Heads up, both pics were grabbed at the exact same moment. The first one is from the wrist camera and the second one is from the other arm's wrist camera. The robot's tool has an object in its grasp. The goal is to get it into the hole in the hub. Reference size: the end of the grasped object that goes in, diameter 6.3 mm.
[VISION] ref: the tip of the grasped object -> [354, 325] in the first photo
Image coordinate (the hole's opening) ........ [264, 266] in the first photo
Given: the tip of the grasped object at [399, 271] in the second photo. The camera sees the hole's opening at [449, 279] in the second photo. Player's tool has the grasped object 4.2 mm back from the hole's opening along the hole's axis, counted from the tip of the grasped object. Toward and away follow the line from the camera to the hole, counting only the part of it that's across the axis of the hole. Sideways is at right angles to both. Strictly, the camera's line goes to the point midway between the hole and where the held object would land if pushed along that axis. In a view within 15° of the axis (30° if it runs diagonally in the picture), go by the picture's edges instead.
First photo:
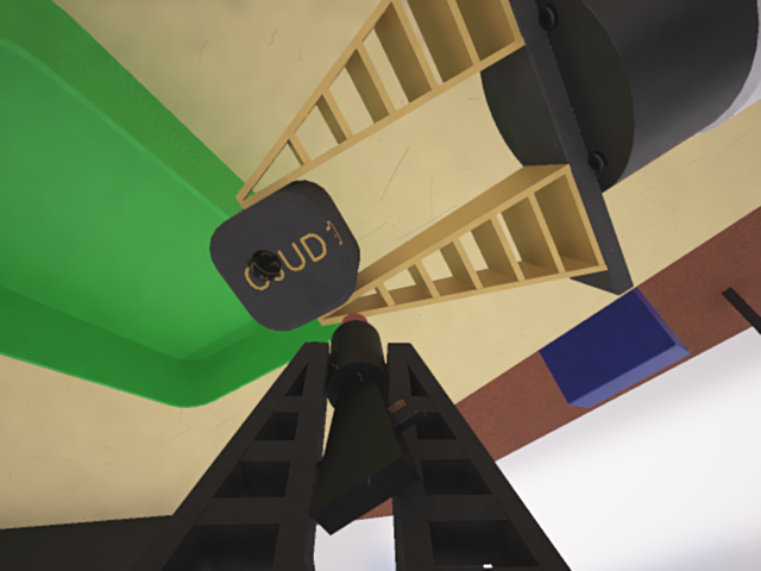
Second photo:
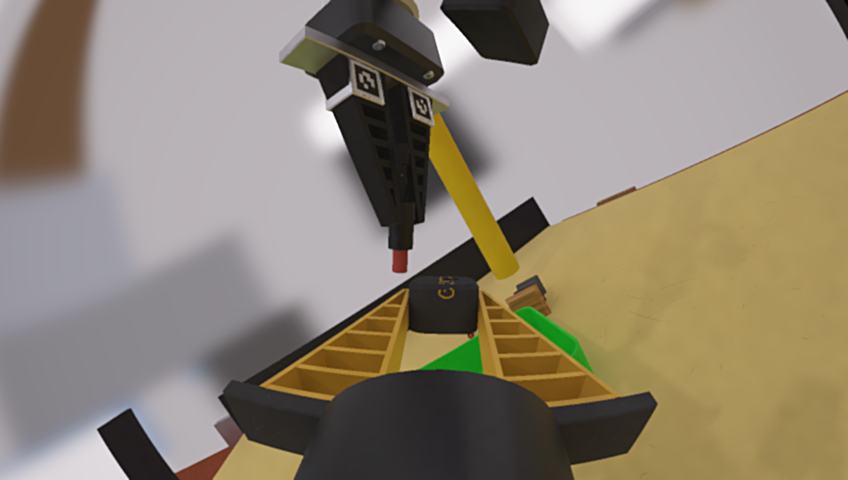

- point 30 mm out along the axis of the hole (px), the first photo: [212, 330]
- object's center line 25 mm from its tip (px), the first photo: [358, 381]
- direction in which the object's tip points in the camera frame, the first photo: [-0.10, -0.28, 0.95]
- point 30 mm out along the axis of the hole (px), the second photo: [450, 210]
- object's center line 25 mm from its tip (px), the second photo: [401, 209]
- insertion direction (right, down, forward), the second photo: [-0.01, 1.00, 0.02]
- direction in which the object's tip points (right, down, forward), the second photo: [-0.04, 0.99, 0.16]
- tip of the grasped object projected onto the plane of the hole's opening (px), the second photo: [399, 281]
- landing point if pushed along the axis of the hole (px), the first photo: [356, 317]
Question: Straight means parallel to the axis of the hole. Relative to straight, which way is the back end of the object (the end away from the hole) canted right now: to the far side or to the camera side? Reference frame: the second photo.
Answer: Camera side
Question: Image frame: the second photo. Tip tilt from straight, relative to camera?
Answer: 8° away from the camera.
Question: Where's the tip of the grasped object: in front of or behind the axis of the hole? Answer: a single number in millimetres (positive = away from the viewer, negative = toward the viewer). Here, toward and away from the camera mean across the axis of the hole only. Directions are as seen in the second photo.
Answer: -10
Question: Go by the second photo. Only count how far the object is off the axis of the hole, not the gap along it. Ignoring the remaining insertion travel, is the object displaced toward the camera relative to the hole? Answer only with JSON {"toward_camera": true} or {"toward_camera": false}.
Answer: {"toward_camera": true}
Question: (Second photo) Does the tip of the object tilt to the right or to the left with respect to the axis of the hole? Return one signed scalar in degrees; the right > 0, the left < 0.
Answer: -2
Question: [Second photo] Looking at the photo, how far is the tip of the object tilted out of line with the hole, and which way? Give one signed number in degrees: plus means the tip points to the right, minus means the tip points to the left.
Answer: -2°
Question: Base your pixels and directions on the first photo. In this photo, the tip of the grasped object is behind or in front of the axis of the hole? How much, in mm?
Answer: 3 mm behind
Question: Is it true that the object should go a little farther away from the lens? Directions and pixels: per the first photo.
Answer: No
